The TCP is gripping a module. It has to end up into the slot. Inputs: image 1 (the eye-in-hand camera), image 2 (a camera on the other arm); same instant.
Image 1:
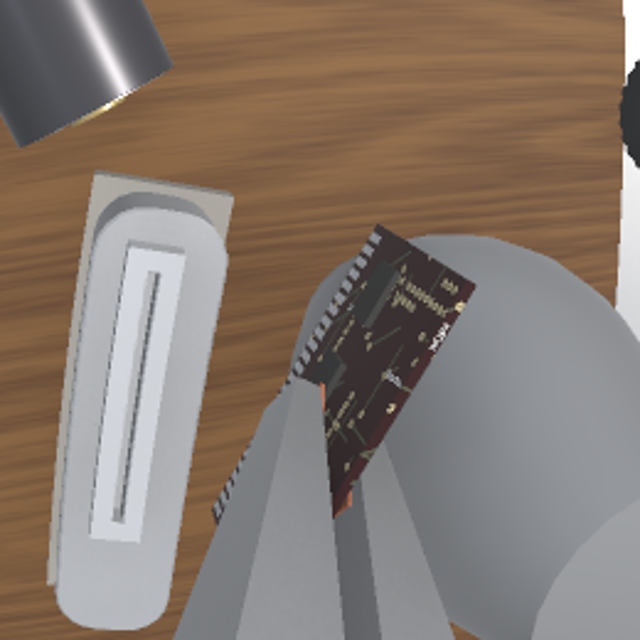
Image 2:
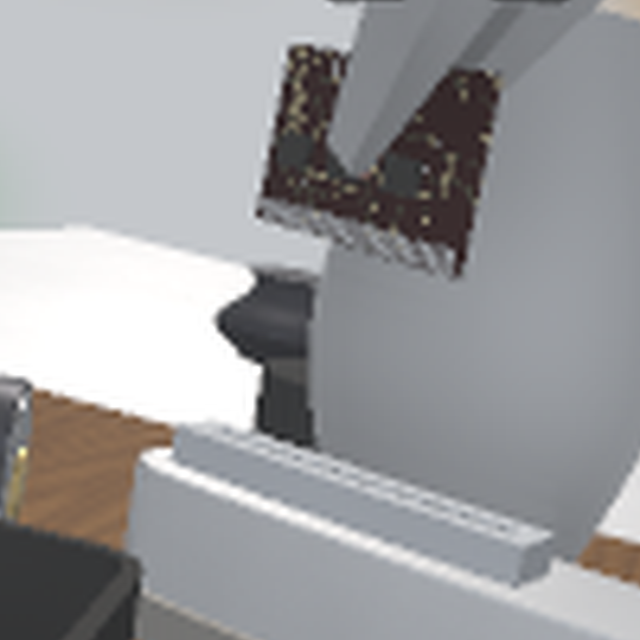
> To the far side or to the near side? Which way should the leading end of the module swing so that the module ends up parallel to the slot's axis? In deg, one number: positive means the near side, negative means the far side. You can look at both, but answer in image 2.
-1
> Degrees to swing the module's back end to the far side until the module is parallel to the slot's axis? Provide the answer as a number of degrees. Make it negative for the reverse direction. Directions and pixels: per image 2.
-1
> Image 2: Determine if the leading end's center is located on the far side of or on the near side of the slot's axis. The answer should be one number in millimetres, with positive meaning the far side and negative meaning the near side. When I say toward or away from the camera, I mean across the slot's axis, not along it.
28
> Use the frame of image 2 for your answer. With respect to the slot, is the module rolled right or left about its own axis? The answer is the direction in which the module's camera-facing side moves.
left
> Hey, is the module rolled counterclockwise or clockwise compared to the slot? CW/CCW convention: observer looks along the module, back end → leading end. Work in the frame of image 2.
clockwise
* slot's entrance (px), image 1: [132, 406]
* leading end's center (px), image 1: [294, 374]
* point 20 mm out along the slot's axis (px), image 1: [137, 456]
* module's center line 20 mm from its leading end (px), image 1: [331, 432]
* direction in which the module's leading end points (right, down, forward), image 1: [-0.31, -0.35, 0.89]
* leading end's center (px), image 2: [350, 246]
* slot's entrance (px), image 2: [357, 478]
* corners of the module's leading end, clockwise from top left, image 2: [257, 218], [265, 219], [459, 278], [451, 278]
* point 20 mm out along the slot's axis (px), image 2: [383, 343]
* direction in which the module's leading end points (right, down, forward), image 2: [-0.20, 0.98, 0.08]
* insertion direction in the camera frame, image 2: [-0.19, 0.98, 0.09]
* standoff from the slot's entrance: 30 mm
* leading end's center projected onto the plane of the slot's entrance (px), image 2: [316, 427]
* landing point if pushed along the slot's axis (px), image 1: [257, 313]
